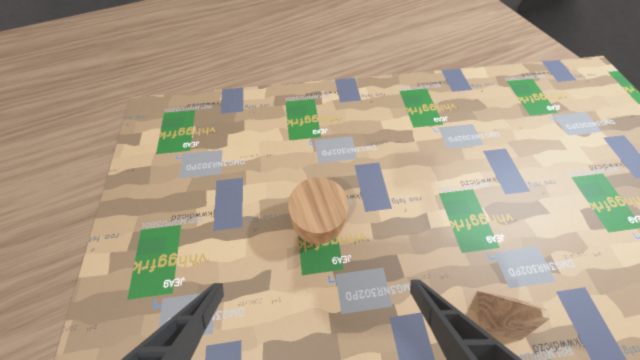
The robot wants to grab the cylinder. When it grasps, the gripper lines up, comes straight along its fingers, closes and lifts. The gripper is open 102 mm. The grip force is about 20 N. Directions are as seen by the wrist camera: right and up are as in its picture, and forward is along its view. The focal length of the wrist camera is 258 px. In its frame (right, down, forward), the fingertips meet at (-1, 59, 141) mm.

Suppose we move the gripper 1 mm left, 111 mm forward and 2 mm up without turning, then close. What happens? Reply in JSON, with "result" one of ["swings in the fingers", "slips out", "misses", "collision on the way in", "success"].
{"result": "slips out"}

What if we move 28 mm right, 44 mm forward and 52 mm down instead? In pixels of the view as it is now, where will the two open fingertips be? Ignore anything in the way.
(285, 336) and (427, 333)

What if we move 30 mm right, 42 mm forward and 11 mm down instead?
(287, 279) and (431, 276)

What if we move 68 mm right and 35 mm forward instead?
(342, 267) and (491, 265)

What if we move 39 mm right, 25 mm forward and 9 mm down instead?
(299, 287) and (457, 284)
